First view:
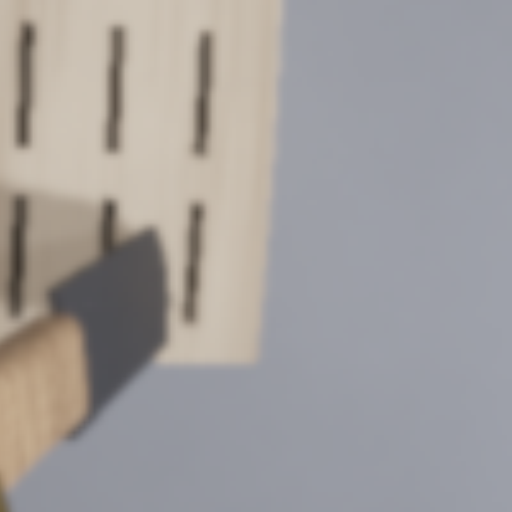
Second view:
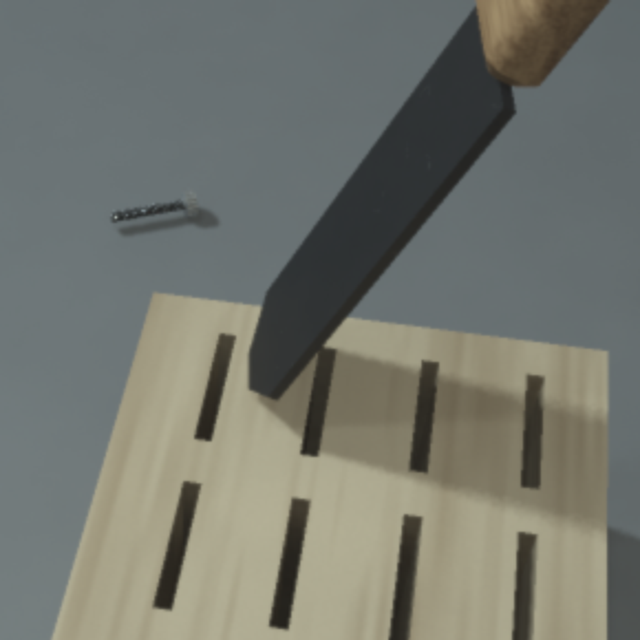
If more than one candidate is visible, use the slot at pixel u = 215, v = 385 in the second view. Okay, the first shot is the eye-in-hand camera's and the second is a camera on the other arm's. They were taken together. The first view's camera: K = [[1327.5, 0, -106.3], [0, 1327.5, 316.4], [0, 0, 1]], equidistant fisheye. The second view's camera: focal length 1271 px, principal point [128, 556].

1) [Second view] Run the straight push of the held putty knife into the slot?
Not yet. Tilt the held putty knife's back end 25° left, pivoting on its tip. Turn it 9° clockwise, as seen from its back end. Move the held putty knife 6.4 mm left and 2.3 mm toward the camera. Then push it straight in.
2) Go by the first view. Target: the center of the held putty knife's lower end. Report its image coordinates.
[166, 278]
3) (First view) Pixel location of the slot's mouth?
[193, 263]
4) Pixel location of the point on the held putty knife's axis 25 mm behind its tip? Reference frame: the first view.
[137, 302]
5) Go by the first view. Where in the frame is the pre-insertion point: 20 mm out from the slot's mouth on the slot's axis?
[214, 280]
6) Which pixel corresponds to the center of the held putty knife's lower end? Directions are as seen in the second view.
[251, 371]
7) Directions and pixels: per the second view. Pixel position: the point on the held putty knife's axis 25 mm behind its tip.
[320, 282]
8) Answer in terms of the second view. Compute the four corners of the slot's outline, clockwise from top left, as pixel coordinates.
[219, 333], [236, 335], [211, 441], [193, 439]
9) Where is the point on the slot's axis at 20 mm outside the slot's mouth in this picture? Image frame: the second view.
[218, 306]
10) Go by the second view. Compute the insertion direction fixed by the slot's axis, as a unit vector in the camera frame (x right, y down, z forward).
[0.03, 0.57, 0.82]
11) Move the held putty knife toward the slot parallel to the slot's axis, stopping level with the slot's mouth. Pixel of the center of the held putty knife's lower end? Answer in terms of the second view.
[250, 378]
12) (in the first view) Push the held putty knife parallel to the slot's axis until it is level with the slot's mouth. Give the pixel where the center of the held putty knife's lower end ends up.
[165, 276]
